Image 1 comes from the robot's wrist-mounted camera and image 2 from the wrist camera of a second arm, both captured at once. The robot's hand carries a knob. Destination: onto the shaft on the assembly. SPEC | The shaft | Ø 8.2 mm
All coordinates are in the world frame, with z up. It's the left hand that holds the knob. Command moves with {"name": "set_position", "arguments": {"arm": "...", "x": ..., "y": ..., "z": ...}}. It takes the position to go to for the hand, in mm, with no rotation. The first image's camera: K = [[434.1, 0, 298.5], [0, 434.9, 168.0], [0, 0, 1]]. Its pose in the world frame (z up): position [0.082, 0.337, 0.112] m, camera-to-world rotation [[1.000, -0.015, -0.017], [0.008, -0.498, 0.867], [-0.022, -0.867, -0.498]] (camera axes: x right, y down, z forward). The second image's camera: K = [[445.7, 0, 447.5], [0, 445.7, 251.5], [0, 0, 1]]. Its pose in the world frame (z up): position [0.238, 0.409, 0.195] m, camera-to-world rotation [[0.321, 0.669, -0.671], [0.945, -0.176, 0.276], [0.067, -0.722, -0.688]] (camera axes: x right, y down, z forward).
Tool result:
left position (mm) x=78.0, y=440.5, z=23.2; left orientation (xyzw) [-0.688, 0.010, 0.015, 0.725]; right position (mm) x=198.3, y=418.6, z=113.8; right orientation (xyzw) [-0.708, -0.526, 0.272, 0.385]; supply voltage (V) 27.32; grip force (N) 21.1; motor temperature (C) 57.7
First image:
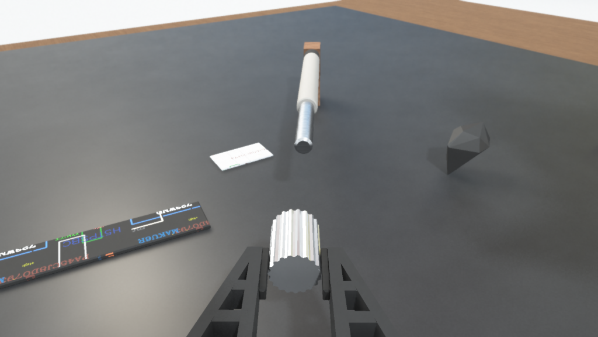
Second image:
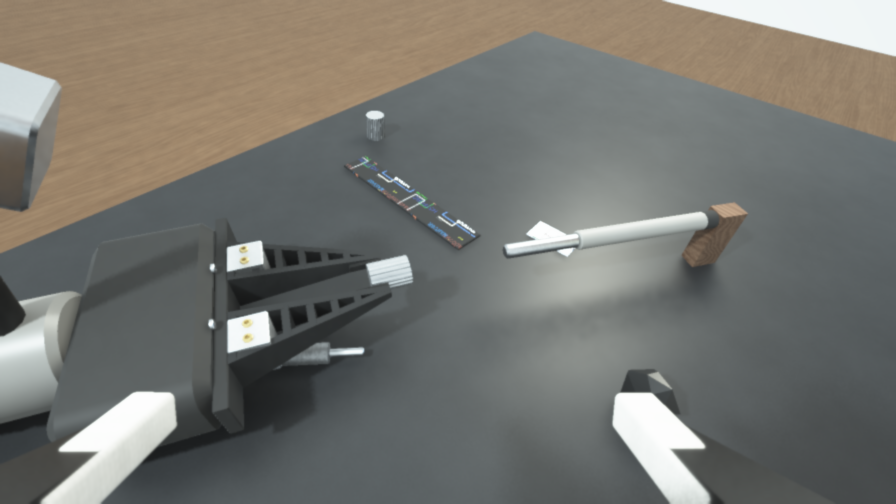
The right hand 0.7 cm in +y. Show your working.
Now at x=198.3, y=418.6, z=113.8
Move by x=0.0, y=7.0, z=0.0
x: 198.3 + 0.0 = 198.3
y: 418.6 + 7.0 = 425.6
z: 113.8 + 0.0 = 113.8
Answer: {"name": "set_position", "arguments": {"arm": "right", "x": 198.3, "y": 425.6, "z": 113.8}}
